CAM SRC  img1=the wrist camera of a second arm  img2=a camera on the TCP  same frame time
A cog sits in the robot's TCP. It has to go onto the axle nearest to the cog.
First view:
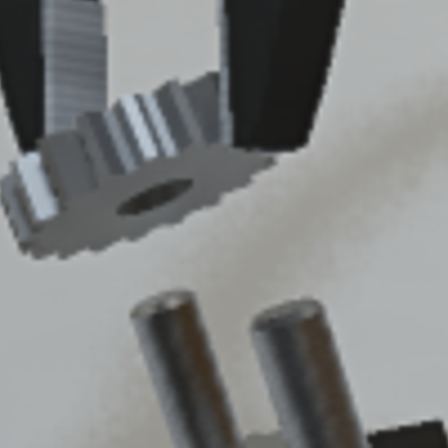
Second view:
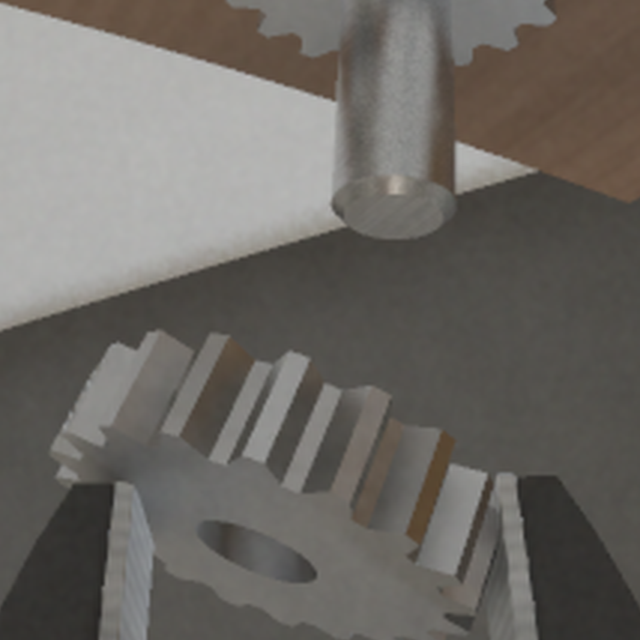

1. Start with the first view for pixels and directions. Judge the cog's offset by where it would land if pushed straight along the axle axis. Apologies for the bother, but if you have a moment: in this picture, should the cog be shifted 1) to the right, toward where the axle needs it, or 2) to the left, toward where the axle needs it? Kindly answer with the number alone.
1
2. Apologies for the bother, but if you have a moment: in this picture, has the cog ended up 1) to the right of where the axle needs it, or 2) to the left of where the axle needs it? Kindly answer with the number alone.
2
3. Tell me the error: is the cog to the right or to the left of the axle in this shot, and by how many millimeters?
To the left, 14.1 millimeters
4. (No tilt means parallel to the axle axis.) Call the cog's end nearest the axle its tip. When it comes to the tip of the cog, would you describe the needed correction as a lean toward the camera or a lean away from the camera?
Away
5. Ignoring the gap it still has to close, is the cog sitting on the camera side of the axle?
Yes
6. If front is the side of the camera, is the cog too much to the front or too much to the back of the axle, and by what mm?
Too much to the front, 2.2 mm.
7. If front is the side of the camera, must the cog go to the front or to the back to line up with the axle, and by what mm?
To the back, 2.2 mm.
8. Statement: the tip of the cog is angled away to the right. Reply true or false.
true
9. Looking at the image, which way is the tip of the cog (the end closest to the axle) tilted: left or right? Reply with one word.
right
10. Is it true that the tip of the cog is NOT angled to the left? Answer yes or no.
yes
